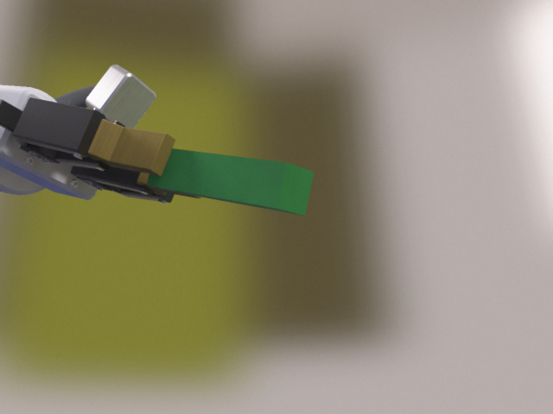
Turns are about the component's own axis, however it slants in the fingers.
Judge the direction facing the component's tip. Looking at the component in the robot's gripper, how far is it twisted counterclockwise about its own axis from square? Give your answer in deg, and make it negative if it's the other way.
12.1
